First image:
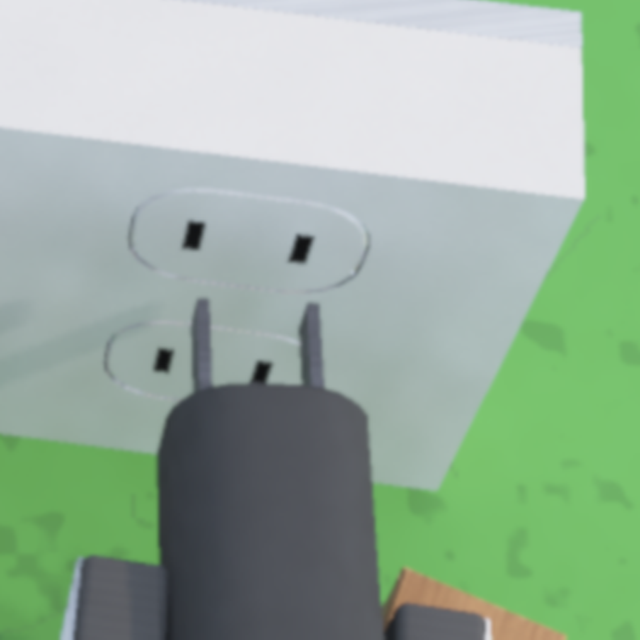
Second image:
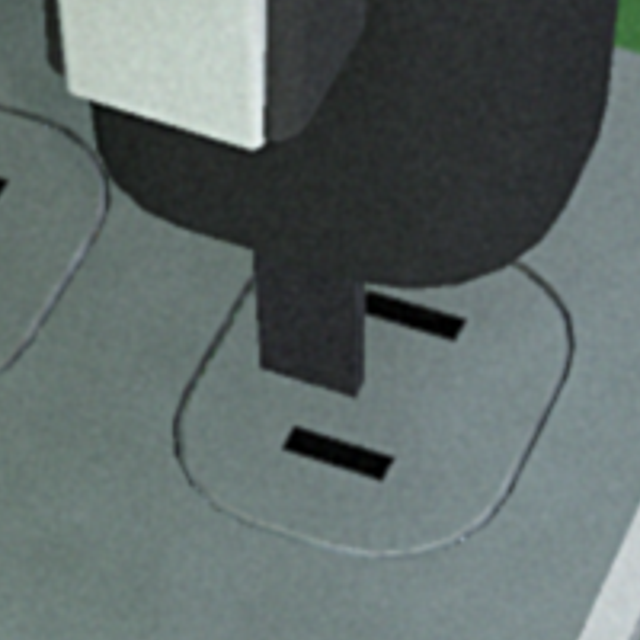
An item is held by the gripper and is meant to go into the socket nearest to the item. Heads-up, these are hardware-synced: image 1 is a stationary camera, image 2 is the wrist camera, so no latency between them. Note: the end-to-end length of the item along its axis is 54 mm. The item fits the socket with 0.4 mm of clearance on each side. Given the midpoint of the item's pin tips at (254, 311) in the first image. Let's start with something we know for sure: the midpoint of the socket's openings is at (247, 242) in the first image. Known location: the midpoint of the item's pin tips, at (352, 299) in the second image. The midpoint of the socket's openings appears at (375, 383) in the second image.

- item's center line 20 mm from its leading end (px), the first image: (261, 470)
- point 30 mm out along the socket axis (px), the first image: (232, 477)
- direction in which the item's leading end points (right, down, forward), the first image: [0.04, -0.84, 0.54]
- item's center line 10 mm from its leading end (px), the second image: (350, 185)
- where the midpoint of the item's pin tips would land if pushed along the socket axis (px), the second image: (348, 393)
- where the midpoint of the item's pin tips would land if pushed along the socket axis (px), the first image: (258, 249)
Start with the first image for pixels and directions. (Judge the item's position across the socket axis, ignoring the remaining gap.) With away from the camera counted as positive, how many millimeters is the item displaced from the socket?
1.4 mm
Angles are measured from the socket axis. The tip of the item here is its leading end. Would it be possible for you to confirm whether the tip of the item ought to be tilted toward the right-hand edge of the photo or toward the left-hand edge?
It ought to be tilted toward the right-hand edge.
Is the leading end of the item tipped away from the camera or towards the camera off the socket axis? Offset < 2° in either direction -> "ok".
ok
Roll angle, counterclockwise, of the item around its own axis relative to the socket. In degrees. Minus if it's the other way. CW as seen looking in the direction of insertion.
0
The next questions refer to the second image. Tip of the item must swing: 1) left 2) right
1
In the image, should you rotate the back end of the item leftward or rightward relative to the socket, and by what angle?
Rightward, 2°
